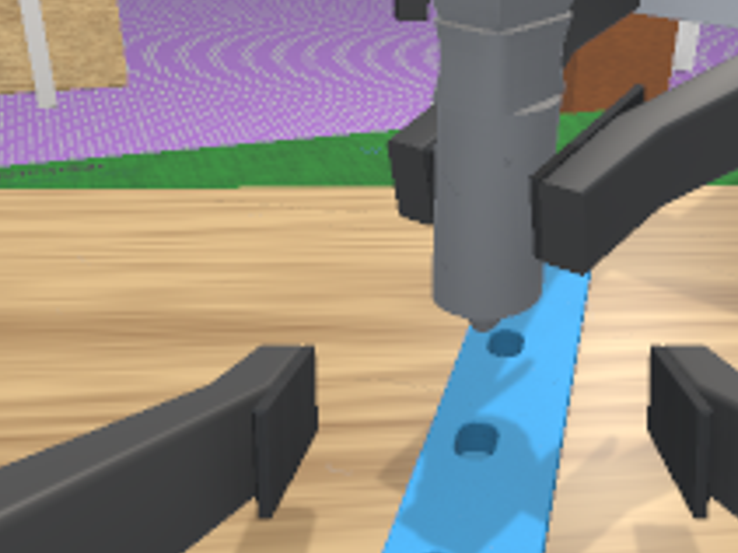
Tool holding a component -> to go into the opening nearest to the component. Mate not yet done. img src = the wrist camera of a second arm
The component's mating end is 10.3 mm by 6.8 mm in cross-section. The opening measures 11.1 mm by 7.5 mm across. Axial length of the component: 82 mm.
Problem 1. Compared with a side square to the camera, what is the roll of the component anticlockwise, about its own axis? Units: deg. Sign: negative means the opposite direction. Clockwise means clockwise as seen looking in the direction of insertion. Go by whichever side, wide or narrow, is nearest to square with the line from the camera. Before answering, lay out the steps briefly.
Across its bottom, its midline runs from [477, 321] to [493, 328]
Square to the camera, that would run from [475, 324] to [494, 325]
So it's rolled about 33° clockwise
Answer: -33
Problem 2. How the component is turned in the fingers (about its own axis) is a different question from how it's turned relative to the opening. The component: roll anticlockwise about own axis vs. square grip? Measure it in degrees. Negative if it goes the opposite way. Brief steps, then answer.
Across its bottom, its midline runs from [477, 321] to [493, 328]
Square in the fingers, that would run from [477, 321] to [493, 328]
So it's rolled about 0°
Answer: 0
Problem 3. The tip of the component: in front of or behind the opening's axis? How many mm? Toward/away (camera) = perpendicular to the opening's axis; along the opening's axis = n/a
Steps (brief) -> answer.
Bottom at [485, 325], opening at [476, 440]
Gap along the axis ≈ 22.7 mm
Pushed straight in, it lands at [478, 428]
Its miss has a component of 12.1 px away from the viewer
Scale that way ≈ 3.33 px/mm
Offset = 12.1 / 3.33 = 3.6 mm
Answer: Behind, 3.6 mm
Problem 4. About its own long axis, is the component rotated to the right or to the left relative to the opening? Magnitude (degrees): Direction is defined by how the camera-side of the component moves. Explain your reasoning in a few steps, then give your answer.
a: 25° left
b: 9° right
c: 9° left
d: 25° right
Across its bottom, its midline runs from [477, 321] to [493, 328]
Matched to the opening, that would run from [475, 323] to [494, 326]
So it's rolled about 25° to the left
Answer: a
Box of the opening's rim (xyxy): [454, 422, 497, 459]
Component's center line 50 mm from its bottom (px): [503, 38]
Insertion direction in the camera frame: [-0.06, 0.87, 0.48]
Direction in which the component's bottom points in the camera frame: [-0.06, 0.87, 0.48]
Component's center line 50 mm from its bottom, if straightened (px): [503, 38]
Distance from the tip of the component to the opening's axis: 3.6 mm
